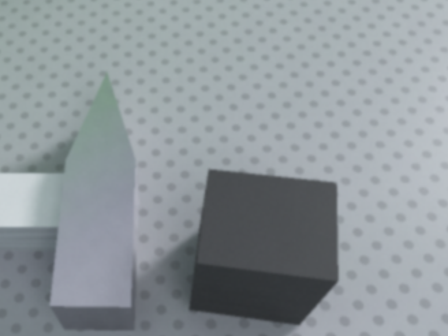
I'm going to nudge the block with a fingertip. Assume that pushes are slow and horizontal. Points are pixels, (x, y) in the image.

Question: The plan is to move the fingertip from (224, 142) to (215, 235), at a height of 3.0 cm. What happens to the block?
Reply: It slides, and turns counterclockwise by about 40° (seen from above).

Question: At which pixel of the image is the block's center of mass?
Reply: (256, 251)
